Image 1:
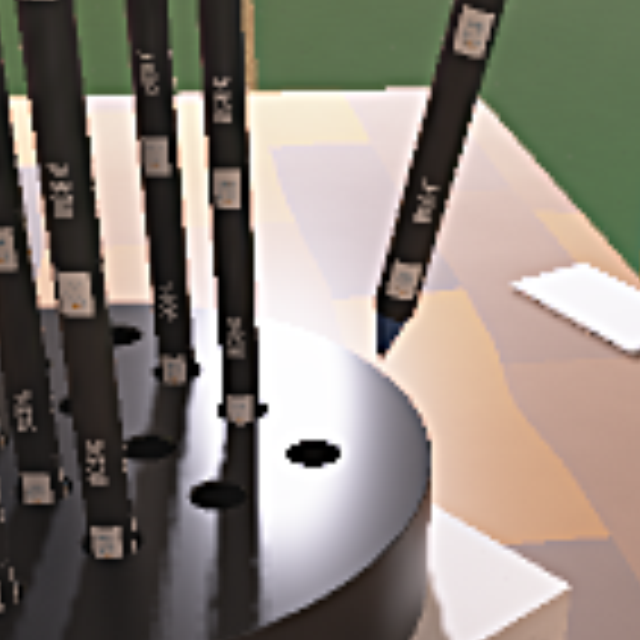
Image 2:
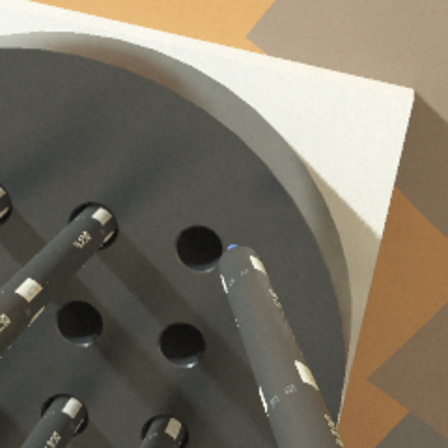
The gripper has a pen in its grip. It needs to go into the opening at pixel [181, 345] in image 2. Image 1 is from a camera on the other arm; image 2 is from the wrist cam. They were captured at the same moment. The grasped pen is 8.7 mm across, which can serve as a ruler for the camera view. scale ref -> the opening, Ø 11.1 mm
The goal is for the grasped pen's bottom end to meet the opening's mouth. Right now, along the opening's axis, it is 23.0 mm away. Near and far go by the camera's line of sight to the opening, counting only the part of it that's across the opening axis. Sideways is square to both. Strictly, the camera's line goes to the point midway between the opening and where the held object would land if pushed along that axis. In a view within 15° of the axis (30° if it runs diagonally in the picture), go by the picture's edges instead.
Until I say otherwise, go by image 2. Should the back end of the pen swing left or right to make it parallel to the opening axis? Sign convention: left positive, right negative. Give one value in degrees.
15

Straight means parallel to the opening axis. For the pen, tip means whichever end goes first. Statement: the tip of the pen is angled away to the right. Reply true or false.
false

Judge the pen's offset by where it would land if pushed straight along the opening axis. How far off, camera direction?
37.1 mm too close to the camera.

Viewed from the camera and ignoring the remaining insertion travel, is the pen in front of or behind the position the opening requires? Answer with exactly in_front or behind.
in_front

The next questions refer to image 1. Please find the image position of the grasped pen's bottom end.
[380, 360]

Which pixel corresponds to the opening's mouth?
[218, 494]

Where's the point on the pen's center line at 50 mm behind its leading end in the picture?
[438, 149]

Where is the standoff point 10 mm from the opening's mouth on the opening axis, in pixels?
[215, 452]

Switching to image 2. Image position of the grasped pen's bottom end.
[231, 245]

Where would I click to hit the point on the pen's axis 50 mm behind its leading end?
[266, 334]

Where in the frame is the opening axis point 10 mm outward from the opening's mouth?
[173, 361]

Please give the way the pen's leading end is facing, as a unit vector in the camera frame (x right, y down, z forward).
[-0.27, -0.31, 0.91]

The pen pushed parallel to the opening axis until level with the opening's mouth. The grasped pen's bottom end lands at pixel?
[246, 216]

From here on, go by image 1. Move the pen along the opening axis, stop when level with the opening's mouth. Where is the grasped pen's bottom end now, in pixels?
[379, 454]

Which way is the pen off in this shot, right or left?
It's off to the right.

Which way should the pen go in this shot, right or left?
It should go left.
